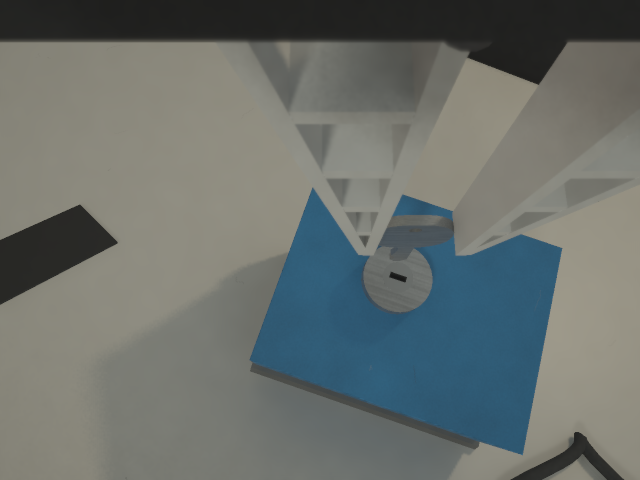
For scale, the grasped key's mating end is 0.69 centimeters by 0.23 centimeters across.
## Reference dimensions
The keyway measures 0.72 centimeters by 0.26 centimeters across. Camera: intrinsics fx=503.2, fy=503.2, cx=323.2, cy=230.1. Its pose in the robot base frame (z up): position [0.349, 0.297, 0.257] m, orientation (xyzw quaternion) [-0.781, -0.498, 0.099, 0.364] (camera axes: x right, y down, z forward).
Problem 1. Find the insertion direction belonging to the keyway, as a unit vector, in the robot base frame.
[-0.33, 0.32, -0.89]
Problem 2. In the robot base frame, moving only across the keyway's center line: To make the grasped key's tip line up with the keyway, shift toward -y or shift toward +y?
+y
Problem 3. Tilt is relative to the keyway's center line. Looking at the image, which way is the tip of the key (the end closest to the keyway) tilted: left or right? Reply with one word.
right
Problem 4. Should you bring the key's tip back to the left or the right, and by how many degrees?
The left, 5°
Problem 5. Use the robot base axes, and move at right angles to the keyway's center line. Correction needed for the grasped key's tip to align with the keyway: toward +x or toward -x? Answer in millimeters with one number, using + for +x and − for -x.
5.3
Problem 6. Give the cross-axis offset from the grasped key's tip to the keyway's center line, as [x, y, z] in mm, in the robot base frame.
[5.3, 2.1, -1.2]
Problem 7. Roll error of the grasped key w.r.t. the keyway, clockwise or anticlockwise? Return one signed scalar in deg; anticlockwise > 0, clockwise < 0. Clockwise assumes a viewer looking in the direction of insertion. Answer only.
18
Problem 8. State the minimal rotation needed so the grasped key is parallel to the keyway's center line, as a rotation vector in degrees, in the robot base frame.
[-4, 2, 2]
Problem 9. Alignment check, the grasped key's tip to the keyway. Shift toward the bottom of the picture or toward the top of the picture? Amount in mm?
4.1 mm down
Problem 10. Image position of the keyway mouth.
[398, 277]
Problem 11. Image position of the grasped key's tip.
[396, 258]
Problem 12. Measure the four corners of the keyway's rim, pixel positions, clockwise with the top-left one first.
[390, 271], [407, 277], [405, 282], [389, 277]
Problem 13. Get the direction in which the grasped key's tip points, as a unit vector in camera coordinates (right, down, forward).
[0.01, 0.29, 0.96]
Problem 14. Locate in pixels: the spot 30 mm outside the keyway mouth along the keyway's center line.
[415, 260]
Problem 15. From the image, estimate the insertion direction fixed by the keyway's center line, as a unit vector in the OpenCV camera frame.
[-0.07, 0.29, 0.96]
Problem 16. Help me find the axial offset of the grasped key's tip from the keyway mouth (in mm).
16.7
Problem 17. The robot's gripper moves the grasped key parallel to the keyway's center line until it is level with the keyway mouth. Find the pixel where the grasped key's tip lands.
[388, 267]
